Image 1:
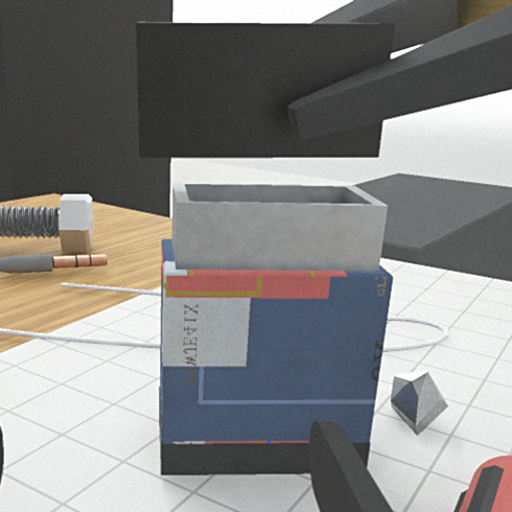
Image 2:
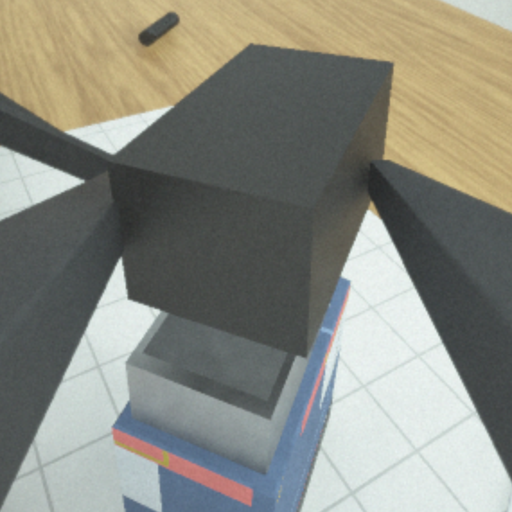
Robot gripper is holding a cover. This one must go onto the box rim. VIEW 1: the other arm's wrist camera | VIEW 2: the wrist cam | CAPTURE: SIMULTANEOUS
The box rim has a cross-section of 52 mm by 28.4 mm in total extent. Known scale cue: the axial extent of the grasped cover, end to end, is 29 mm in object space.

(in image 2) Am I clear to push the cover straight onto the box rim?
No. Swing the cover's rear end 3 degrees right and 2 degrees to the near side, pivoting on its leading end. Shift the cover 4.1 mm left and 5.2 mm to the near side. Then push it straight on.

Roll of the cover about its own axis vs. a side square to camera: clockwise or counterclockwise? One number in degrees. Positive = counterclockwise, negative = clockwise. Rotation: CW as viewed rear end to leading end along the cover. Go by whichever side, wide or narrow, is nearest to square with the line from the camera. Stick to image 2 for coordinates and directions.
-21

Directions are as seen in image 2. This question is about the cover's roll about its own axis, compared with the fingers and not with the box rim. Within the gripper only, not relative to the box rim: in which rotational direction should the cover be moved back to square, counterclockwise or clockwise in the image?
Counterclockwise

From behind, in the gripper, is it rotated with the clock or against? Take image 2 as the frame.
with
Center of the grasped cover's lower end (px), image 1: (251, 145)
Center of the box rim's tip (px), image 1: (273, 193)
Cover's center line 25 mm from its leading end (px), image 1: (255, 42)
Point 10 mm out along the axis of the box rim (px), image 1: (275, 154)
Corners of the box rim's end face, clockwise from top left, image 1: (172, 182), (354, 185), (387, 205), (177, 202)
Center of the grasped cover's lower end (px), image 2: (272, 230)
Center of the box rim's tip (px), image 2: (250, 288)
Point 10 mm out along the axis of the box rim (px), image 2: (251, 253)
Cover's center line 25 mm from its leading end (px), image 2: (273, 124)
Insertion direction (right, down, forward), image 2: [-0.03, 0.86, 0.51]
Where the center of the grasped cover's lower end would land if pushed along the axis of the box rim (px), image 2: (270, 272)
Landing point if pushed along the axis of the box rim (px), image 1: (248, 191)

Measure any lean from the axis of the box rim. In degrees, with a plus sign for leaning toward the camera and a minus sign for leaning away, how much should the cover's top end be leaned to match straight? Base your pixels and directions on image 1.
-3°

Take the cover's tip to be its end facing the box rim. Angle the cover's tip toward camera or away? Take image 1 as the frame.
toward
